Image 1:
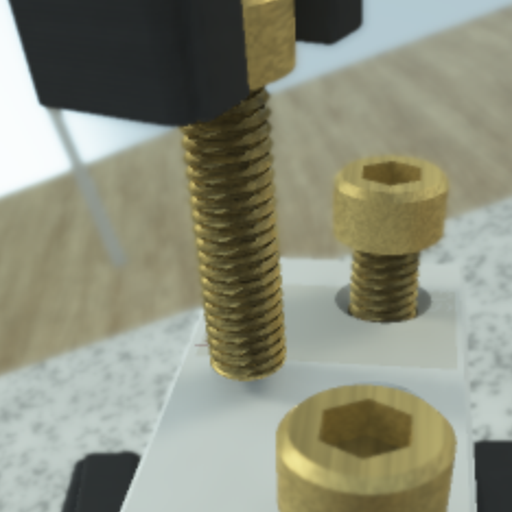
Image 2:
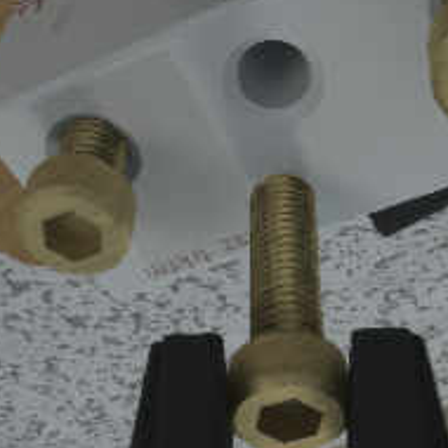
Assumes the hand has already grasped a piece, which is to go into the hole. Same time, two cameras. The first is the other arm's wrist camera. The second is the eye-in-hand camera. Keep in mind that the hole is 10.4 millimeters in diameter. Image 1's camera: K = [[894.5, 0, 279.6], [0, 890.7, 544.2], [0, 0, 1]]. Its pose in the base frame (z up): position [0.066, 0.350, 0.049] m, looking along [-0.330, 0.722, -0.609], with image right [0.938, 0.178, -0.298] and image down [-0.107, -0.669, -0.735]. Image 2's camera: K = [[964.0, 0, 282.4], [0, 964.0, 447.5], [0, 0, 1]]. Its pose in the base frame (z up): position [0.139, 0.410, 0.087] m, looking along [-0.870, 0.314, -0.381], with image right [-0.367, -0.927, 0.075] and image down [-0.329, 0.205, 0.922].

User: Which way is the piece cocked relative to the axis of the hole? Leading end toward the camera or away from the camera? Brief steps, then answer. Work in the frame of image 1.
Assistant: Leading end at [248, 360]
30 mm back along its center line: [224, 115]
If it were straight, that would be at [237, 111]
The difference has a component of 3.4 px toward the camera
At about 3.14 px/mm, that's 3.4 / 3.14 = 1.1 mm
Its back end leans asin(1.1 / 30) = 2° that way, so its leading end points away from the camera
Answer: Away

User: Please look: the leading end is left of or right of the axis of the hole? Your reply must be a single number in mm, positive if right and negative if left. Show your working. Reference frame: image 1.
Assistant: Leading end at [248, 360], hole at [372, 412]
Gap along the axis ≈ 2.6 mm
Pushed straight in, it lands at [249, 378]
Its miss has a component of 123.3 px left
Scale that way ≈ 7.92 px/mm
Offset = 123.3 / 7.92 = 15.6 mm
Answer: -15.6

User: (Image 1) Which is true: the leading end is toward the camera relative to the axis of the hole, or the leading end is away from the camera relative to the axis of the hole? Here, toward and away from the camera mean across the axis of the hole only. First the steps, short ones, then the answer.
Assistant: Image 1: leading end at [248, 360], hole at [372, 412]
Image 2: leading end at [282, 198], hole at [273, 82]
Let g be the gap along the axis, d the offset away from image 1's camera, and s the offset to the right in image 1
s ≈ -15.6 mm
In image 1 it looks 5.7 mm out along the axis: 0.83 g + 0.56 d + 0.05 s = 5.7
In image 2 it looks 2.6 mm across the axis (right is positive): -0.82 d - 0.57 s = 2.6
Solving: g = 2.6 mm, d = 7.7 mm
Answer: Away

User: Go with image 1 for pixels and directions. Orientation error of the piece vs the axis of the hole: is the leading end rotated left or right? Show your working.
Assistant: Leading end at [248, 360]
30 mm back along its center line: [224, 115]
If it were straight, that would be at [237, 111]
The difference has a component of 12.1 px left
At about 9.54 px/mm, that's 12.1 / 9.54 = 1.3 mm
Its back end leans asin(1.3 / 30) = 2° that way, so its leading end points right
Answer: Right
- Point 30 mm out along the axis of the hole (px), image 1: [388, 162]
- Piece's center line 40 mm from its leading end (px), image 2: [288, 406]
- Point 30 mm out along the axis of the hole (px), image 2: [263, 224]
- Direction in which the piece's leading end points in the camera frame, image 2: [-0.02, -0.80, 0.60]
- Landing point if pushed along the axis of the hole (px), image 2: [283, 187]

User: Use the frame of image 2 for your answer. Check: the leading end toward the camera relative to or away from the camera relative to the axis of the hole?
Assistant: Away

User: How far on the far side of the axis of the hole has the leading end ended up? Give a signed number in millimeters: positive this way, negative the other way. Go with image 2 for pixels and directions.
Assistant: 17.2
